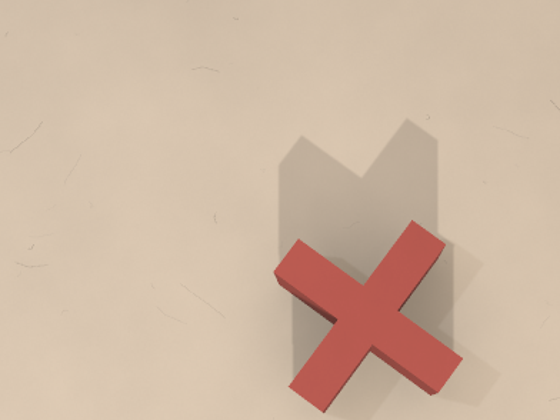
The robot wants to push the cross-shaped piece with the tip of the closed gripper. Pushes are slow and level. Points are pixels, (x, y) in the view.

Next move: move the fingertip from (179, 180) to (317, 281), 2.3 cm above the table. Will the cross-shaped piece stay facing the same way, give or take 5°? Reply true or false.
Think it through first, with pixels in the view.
In the view, it goes mostly right.
The center of mass is at (366, 319).
The push's line passes through the center of mass.
Pushing right, through the center of mass, slides it with almost no turn.
Answer: true
